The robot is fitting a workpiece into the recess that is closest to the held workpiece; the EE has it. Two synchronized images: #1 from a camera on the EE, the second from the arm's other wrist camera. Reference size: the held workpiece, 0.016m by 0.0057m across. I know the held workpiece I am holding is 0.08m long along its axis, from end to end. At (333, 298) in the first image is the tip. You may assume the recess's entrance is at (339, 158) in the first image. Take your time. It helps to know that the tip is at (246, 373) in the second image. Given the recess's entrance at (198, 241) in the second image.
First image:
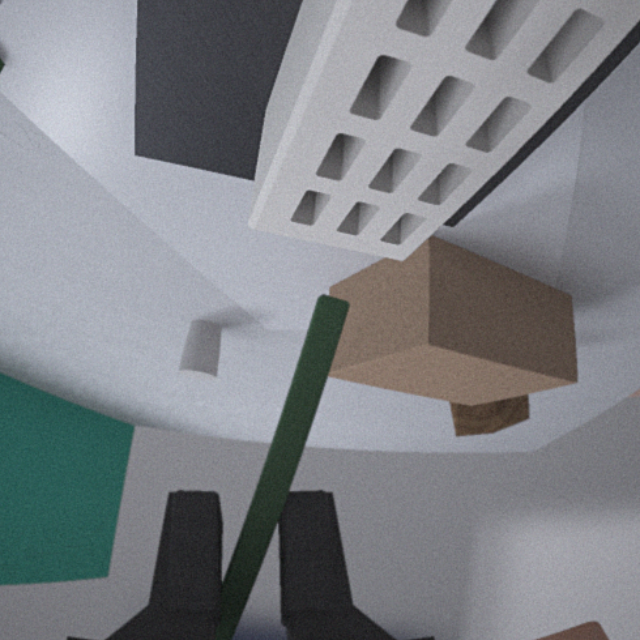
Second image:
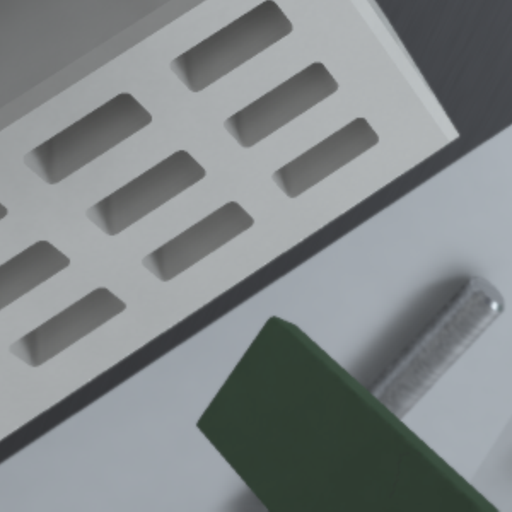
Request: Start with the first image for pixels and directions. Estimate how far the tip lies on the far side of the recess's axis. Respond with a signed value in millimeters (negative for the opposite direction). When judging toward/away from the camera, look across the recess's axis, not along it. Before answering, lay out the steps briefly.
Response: The first image: tip at (333, 298), recess at (339, 158)
The second image: tip at (246, 373), recess at (198, 241)
Let g be the gap along the axis, d the offset away from the first image's camera, and s the offset to the right in the first image
s ≈ 0.8 mm
In the first image it looks 26.7 mm out along the axis: 0.81 g + 0.59 d = 26.7
In the second image it looks 17.5 mm out along the axis: 0.66 g - 0.51 d - 0.55 s = 17.5
Solving: g = 30.2 mm, d = 3.9 mm
=> 3.9
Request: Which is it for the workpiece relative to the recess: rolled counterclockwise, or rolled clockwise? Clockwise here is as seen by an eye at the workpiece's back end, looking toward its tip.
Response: Counterclockwise
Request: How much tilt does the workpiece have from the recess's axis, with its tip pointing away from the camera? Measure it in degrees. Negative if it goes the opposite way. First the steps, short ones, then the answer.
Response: If it were straight, the workpiece would be seen about 69° from end-on
It's seen about 87° from end-on
Its back end leans 87 - 69 = 18° farther from the camera, so its tip points closer to the camera
=> -18
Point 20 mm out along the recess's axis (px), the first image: (333, 241)
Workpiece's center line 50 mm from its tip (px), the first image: (255, 533)
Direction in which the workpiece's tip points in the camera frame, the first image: [0.30, -0.95, 0.13]
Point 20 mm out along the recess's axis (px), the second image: (219, 336)
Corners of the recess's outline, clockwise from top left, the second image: (138, 261), (233, 198), (257, 222), (164, 283)
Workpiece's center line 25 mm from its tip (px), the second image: (365, 495)
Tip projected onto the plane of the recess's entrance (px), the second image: (210, 222)
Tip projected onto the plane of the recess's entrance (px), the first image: (342, 168)
